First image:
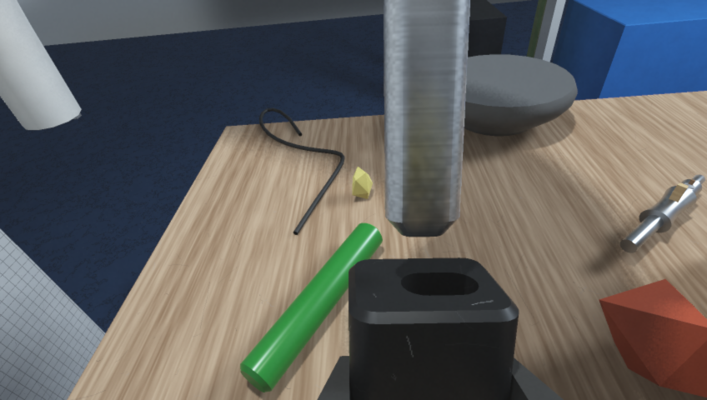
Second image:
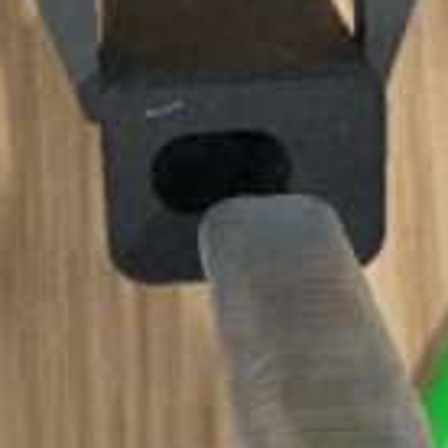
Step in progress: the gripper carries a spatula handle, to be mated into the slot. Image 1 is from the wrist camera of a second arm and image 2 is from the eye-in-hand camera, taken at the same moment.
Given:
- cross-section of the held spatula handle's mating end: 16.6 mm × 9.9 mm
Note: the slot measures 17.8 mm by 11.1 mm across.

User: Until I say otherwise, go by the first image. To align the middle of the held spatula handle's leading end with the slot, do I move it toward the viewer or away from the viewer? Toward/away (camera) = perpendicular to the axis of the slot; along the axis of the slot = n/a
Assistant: Toward
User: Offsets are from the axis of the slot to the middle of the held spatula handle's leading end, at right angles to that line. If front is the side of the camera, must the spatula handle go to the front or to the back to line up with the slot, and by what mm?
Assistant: To the front, 0.7 mm.
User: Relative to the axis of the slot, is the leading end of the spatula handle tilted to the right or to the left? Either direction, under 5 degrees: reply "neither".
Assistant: neither
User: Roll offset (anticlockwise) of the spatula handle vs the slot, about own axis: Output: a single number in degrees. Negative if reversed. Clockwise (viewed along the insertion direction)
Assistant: -1
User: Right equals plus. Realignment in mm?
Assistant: 4.5 mm
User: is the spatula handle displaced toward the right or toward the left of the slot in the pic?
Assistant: toward the left
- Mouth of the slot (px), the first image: (439, 283)
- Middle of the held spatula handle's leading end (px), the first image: (421, 232)
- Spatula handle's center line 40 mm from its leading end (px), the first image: (425, 43)
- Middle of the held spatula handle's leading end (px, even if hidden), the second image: (265, 221)
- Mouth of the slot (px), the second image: (221, 172)
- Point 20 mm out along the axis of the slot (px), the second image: (234, 239)
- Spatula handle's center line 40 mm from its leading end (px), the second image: (319, 395)
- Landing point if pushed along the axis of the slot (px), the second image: (254, 183)
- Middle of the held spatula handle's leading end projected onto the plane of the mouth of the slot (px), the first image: (419, 280)
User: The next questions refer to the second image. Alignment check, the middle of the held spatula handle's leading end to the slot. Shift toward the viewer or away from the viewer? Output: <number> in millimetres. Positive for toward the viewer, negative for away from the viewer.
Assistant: 2.4
